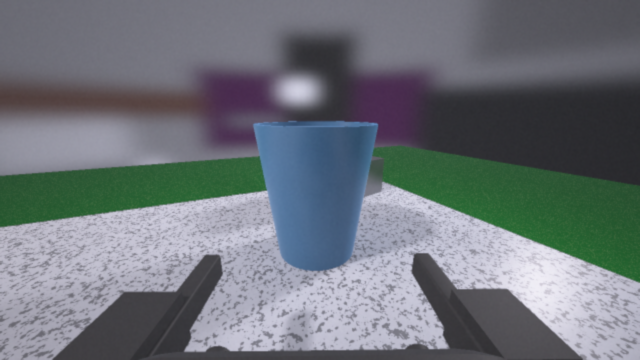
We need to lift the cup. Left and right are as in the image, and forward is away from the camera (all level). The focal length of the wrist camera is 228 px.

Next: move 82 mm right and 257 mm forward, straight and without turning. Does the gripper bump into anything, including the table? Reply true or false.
true

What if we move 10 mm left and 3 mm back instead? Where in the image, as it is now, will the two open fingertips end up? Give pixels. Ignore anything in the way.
(193, 268) and (388, 266)

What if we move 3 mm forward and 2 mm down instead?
(226, 260) and (407, 259)
